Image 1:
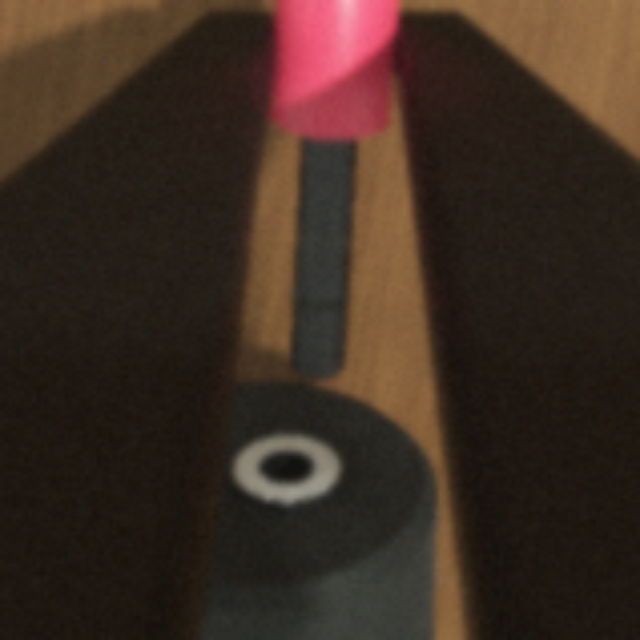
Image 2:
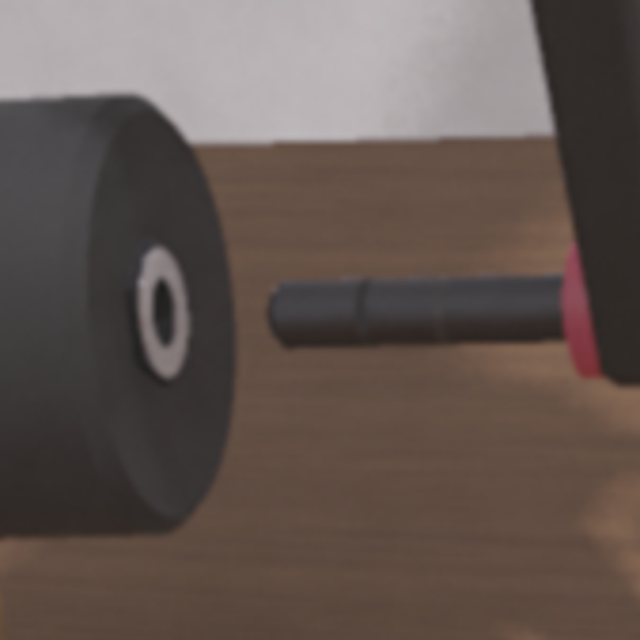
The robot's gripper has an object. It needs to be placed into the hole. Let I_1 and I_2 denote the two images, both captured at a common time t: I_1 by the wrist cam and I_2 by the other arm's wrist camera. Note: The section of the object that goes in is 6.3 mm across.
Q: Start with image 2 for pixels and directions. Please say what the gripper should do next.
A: Swing the object's rear end 2° away from the camera, pivoting on its tip. Move the object 0.7 mm up in the image and 3.2 mm away from the camera. Then slide it straight in.
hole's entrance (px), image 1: x=287, y=467
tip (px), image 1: x=317, y=370
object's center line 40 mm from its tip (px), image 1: x=335, y=28
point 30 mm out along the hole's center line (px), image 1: x=288, y=224
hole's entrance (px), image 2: x=163, y=312
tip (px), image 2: x=276, y=315
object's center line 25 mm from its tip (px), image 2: x=531, y=309
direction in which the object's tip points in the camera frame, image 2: [-0.97, -0.02, 0.23]
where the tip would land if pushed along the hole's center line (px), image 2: x=151, y=320
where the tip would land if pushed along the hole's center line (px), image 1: x=316, y=467
